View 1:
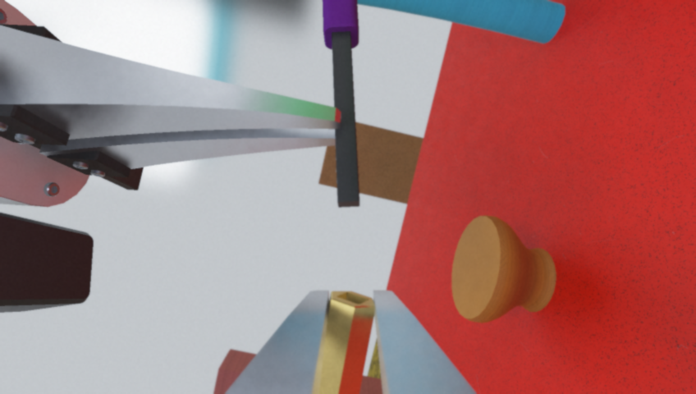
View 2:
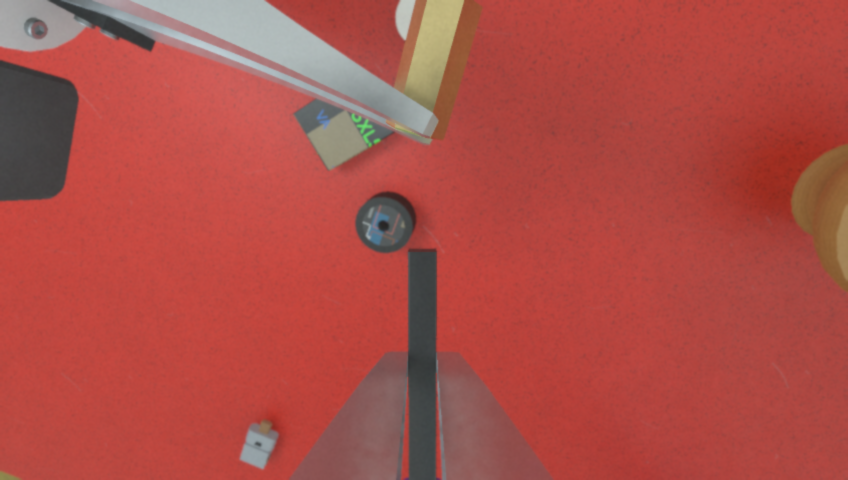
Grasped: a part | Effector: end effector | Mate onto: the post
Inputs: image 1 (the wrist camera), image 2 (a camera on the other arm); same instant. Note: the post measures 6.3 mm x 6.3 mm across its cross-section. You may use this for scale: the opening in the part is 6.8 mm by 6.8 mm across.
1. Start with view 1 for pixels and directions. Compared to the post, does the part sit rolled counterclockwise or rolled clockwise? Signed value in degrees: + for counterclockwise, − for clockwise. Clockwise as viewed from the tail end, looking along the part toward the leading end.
24

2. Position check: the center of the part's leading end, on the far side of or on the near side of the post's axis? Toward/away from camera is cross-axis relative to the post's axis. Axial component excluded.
near side

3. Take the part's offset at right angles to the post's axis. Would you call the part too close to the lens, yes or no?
Yes

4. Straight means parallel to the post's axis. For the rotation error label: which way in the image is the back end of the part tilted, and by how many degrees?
Left, 13°

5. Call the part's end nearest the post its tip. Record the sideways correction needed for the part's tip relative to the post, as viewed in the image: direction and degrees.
Left, 13°

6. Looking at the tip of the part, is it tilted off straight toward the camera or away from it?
Toward

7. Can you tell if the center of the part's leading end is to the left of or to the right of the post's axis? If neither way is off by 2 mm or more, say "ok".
ok

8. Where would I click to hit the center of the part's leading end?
(352, 298)

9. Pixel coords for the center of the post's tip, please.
(348, 204)

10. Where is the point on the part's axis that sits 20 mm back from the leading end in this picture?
(338, 372)

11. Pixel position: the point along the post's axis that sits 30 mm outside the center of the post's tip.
(353, 314)

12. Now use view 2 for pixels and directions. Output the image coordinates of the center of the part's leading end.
(414, 132)

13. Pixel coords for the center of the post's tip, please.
(422, 250)

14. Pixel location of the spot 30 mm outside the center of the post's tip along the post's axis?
(422, 112)

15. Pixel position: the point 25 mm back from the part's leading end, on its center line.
(447, 7)

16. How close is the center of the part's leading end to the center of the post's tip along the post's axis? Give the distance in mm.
26 mm

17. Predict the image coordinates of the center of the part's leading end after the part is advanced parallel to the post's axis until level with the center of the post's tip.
(414, 250)

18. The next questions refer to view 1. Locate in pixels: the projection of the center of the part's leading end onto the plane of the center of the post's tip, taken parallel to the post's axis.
(348, 202)
